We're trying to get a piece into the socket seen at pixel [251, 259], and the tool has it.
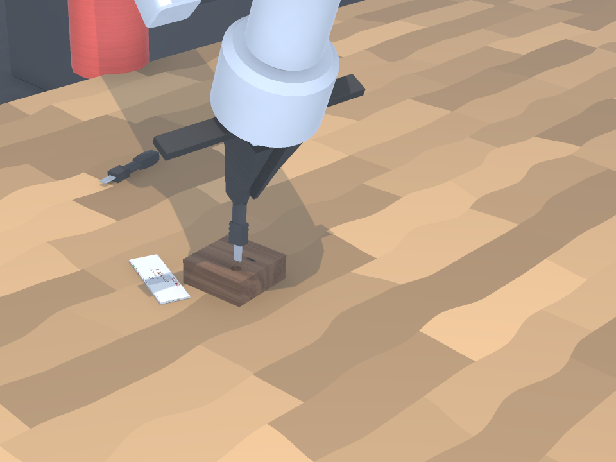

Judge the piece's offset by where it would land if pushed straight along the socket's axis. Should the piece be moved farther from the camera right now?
Yes

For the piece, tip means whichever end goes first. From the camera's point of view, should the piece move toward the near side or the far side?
Toward the far side.

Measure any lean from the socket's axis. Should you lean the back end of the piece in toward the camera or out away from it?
toward

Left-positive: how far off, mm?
8.1 mm
